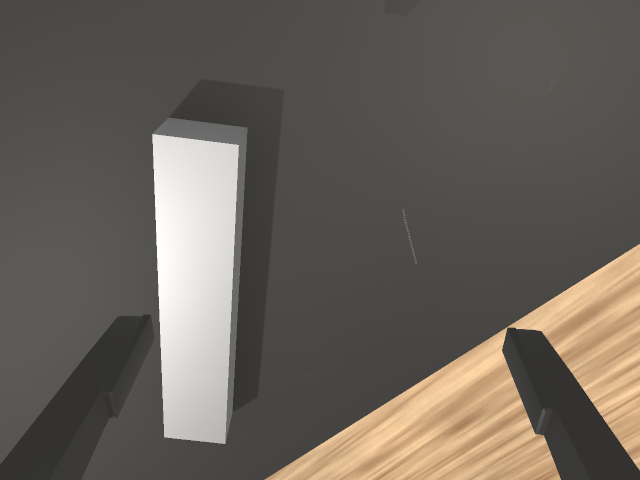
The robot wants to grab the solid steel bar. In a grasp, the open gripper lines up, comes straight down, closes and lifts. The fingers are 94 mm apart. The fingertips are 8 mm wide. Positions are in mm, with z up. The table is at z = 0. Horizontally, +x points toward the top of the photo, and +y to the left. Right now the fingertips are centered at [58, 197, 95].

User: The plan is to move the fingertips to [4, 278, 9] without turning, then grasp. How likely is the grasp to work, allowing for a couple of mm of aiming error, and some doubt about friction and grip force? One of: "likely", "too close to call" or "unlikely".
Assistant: likely
